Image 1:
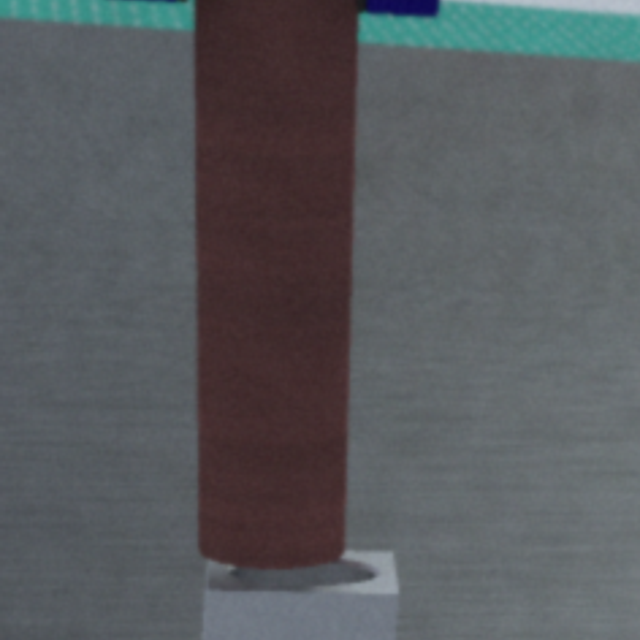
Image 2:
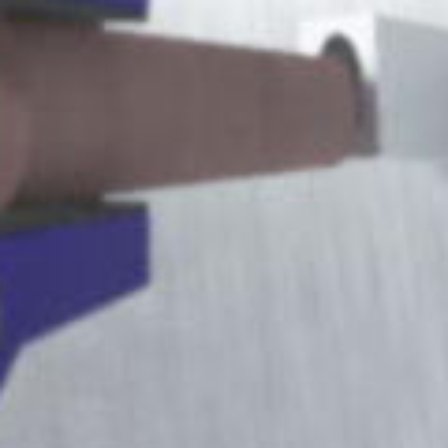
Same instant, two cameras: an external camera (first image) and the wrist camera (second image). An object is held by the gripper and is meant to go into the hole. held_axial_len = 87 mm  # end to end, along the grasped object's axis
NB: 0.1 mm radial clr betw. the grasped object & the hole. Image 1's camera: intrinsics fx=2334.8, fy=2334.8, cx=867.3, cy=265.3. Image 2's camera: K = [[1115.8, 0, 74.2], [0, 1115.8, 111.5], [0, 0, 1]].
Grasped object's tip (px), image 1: (272, 550)
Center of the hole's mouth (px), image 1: (302, 570)
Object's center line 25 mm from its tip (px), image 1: (273, 366)
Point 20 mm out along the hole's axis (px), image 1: (315, 411)
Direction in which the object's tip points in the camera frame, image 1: [-0.12, 0.88, 0.45]
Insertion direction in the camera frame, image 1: [-0.13, 0.96, 0.25]
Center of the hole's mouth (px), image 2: (338, 88)
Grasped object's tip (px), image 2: (332, 112)
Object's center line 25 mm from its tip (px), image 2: (269, 112)
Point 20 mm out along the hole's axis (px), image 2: (264, 80)
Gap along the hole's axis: 2.5 mm
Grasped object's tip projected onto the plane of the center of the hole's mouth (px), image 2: (340, 112)
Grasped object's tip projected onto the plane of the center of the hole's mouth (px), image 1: (270, 570)
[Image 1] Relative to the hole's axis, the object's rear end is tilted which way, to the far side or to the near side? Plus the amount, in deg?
Near side, 12°
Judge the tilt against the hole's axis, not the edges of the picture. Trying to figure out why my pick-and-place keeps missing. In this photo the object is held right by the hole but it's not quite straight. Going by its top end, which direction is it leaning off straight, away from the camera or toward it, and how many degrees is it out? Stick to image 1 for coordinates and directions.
Toward the camera, 12°
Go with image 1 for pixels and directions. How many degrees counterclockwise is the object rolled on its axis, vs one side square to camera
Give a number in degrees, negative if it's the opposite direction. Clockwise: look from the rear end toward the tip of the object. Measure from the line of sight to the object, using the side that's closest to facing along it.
-4
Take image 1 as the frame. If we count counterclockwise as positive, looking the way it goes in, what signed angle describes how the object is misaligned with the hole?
-5°
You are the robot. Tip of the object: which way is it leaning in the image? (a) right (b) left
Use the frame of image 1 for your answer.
a
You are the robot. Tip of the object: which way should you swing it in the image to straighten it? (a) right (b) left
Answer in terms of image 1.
b
